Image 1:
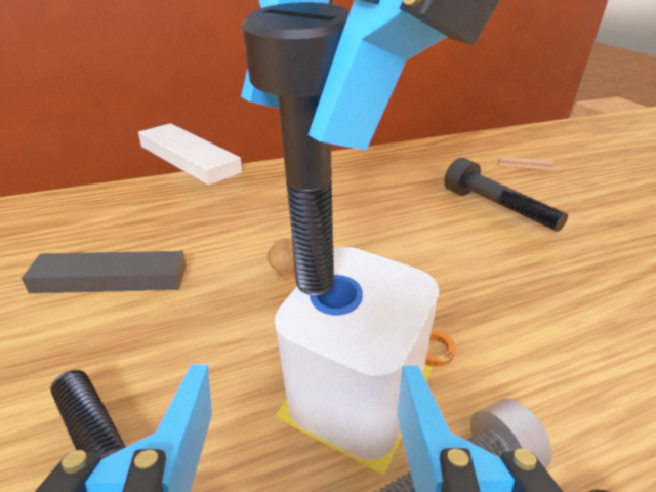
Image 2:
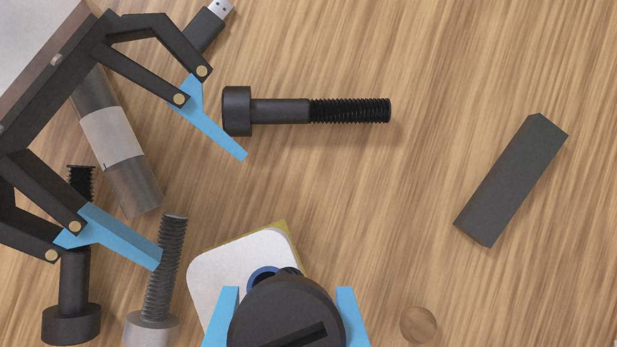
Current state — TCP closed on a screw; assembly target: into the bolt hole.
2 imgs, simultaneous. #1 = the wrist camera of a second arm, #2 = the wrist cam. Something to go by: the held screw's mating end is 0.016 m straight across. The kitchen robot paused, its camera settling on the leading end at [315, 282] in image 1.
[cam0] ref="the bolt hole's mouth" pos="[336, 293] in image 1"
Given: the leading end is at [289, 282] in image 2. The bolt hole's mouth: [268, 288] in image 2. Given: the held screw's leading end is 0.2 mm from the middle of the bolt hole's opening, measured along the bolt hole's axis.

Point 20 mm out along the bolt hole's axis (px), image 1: [335, 255]
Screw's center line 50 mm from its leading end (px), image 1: [308, 178]
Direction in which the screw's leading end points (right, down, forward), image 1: [0.02, 0.76, 0.65]
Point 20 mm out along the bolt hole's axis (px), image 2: [266, 296]
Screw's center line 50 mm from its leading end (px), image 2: [288, 303]
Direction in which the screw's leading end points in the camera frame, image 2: [-0.04, 0.10, 0.99]
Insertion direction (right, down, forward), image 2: [-0.04, 0.10, 0.99]
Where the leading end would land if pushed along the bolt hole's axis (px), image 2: [289, 282]
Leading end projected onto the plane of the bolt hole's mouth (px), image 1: [315, 283]

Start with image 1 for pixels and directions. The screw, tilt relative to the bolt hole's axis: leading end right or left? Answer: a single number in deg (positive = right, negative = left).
-0.1

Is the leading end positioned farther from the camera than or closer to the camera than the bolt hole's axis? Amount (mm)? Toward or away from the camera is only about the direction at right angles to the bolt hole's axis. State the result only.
Farther, 6 mm

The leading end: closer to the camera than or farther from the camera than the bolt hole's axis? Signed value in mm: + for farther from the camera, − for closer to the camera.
6

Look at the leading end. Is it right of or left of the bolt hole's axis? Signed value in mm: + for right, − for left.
-8

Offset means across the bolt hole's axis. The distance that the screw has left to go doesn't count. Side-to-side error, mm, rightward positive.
-8 mm

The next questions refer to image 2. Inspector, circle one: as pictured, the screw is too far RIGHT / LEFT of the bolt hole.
Right

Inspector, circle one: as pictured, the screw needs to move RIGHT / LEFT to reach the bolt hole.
Left
